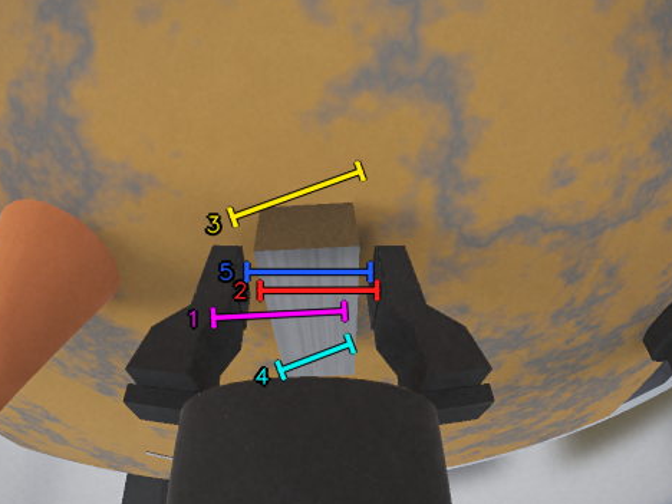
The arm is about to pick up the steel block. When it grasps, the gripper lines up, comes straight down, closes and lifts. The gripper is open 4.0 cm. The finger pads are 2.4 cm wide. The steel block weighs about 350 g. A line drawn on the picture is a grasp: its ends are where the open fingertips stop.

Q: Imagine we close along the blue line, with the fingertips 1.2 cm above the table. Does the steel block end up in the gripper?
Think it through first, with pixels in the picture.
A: Open fingertips: (246, 272) and (370, 272)
Way in: clear.
The fingers overlap it by 0.8 cm from their tips.
Width at the pads: 3.0 cm
Once gripped, the pads press on it head-on.
Weight: about 350 g
Center of mass: (314, 305), 2.1 cm horizontally from the middle of where it's gripped
The pads can hold that.
Answer: Yes.
